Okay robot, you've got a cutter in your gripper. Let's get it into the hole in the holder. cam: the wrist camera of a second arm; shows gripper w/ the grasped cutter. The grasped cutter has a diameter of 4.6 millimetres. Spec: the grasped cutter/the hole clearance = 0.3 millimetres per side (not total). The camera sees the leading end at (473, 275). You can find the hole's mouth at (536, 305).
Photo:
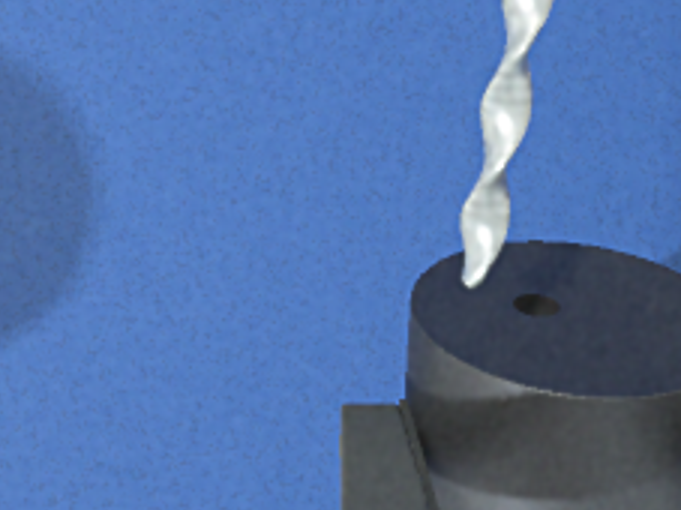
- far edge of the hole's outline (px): (536, 294)
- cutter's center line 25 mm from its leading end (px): (520, 31)
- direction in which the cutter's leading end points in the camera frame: [-0.09, 0.92, 0.39]
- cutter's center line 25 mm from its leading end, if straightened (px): (492, 29)
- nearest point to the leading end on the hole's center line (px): (545, 215)
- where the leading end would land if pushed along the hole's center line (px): (466, 372)

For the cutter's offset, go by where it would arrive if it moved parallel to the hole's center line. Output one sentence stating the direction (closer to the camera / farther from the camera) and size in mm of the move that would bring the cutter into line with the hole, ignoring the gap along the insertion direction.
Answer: Move it 15.8 mm farther from the camera.

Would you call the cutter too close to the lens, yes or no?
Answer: Yes
